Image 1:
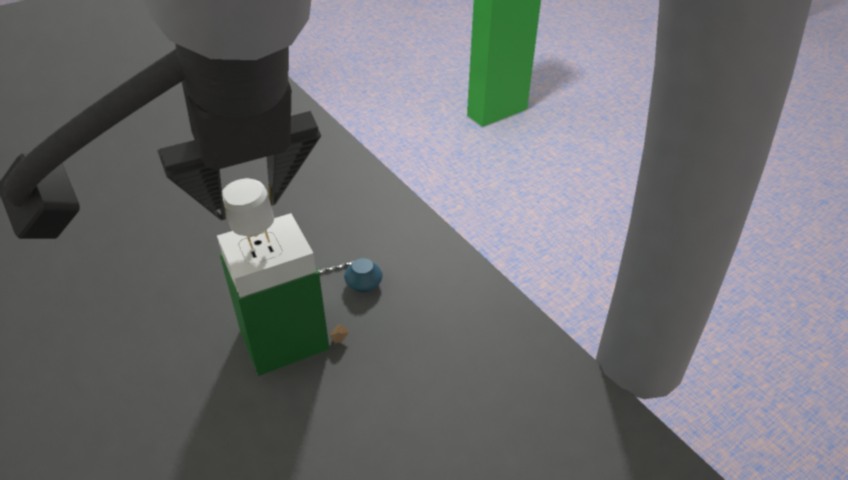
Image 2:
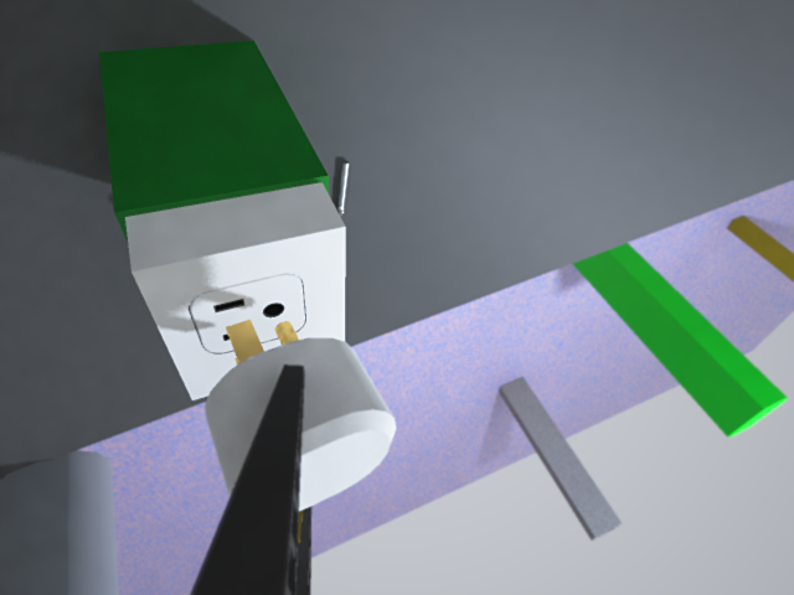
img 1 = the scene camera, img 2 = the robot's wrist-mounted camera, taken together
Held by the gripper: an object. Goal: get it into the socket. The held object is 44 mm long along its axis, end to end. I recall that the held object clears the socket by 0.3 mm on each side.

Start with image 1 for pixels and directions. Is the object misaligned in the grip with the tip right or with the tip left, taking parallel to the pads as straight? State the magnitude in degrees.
right, 4°
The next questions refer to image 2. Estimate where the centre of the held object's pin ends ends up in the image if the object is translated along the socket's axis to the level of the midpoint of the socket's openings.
(255, 314)
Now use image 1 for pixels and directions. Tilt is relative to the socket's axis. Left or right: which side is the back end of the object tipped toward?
Left
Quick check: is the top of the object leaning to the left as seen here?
Yes.
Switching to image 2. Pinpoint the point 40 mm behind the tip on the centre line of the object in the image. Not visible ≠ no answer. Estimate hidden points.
(317, 460)
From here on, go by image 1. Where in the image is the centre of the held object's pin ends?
(258, 239)
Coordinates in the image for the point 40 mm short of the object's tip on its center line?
(243, 195)
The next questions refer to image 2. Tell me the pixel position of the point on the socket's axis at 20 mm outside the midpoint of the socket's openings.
(270, 374)
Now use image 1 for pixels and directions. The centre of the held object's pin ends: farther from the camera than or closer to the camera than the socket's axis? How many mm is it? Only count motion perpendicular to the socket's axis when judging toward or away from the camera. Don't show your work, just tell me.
farther, 1 mm
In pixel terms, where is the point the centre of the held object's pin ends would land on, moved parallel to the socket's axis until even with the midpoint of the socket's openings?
(259, 246)
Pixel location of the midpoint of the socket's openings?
(260, 247)
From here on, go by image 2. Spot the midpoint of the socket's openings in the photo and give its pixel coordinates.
(252, 315)
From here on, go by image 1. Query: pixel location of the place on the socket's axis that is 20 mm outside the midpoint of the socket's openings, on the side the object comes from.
(255, 227)
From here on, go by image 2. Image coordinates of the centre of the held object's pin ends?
(261, 333)
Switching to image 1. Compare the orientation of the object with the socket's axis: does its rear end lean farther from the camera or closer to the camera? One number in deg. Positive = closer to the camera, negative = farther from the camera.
-4
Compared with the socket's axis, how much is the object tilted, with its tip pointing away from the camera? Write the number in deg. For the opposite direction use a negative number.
-4
